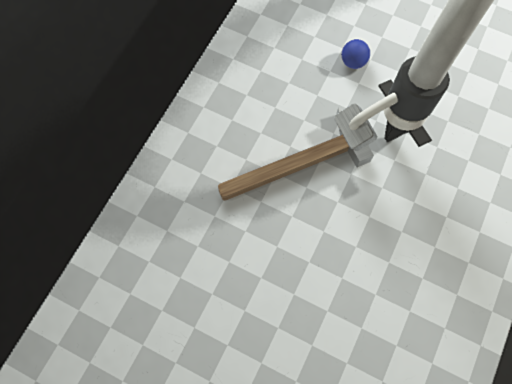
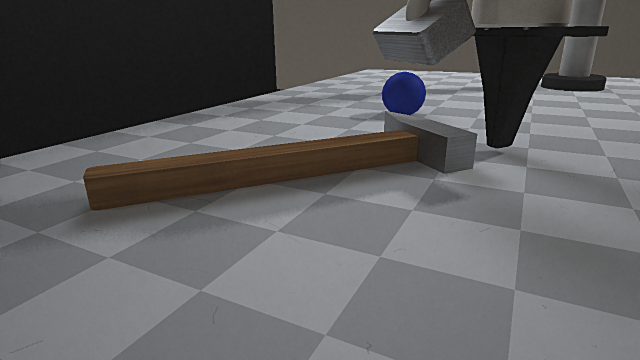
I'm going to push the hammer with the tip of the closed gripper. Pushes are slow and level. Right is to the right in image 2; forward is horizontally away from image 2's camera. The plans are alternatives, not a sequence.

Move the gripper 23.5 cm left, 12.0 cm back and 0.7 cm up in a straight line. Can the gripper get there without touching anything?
No

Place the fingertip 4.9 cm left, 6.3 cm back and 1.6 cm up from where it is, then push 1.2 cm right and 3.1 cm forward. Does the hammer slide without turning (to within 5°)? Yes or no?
No

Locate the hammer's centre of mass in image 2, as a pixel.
(407, 142)

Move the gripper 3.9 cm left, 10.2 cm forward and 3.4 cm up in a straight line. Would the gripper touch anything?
No.

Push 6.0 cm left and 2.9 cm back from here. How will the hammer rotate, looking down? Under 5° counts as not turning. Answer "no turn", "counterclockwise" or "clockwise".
clockwise

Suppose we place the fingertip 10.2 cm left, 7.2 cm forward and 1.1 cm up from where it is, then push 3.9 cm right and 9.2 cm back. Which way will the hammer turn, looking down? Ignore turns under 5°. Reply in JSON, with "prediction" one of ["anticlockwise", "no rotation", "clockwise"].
{"prediction": "clockwise"}

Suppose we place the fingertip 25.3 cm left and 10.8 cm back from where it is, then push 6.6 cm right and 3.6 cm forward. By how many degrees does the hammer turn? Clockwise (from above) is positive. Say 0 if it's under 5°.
0

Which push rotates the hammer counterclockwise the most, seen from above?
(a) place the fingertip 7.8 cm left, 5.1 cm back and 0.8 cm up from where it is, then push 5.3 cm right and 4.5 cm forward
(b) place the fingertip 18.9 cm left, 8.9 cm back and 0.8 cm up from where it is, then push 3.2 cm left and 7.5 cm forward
(a)

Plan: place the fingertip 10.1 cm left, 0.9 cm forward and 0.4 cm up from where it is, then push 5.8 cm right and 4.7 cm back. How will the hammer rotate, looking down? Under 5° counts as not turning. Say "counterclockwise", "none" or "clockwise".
none

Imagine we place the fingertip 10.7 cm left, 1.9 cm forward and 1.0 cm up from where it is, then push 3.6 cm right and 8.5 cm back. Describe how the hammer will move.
It slides, and turns counterclockwise by about 60° (seen from above).

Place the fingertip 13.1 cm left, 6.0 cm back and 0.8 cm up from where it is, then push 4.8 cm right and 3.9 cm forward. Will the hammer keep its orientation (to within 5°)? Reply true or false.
false

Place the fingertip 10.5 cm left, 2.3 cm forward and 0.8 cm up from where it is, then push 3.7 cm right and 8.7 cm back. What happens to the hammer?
It slides, and turns counterclockwise by about 45° (seen from above).

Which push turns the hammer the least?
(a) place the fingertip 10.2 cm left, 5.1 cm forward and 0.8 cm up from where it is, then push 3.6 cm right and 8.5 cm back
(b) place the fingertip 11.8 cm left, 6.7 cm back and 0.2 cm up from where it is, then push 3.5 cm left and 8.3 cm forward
(a)

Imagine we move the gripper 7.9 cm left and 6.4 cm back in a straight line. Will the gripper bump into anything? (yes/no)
yes
